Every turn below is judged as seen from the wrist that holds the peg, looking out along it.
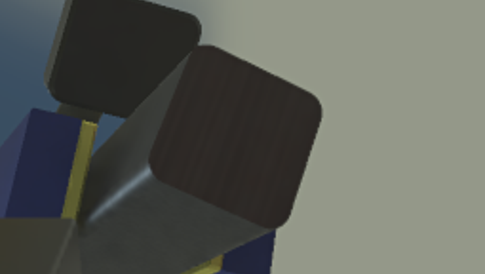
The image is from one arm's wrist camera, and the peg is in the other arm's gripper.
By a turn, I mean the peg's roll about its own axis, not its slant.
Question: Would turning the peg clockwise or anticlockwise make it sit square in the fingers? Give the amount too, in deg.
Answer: Clockwise, 11°
